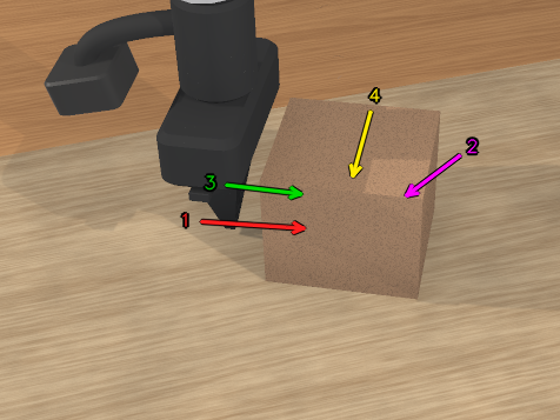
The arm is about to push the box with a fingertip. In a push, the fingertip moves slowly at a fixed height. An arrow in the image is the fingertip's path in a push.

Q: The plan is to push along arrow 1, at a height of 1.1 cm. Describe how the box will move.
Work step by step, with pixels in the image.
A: The push goes from (202, 221) to (303, 228).
In the image, it goes mostly right.
The center of mass is at (352, 196). Projected to the push's height, it's at (352, 230).
The push's line passes through the center of mass.
Pushing right, through the center of mass, slides it with almost no turn.
Answer: It slides along with almost no turn.
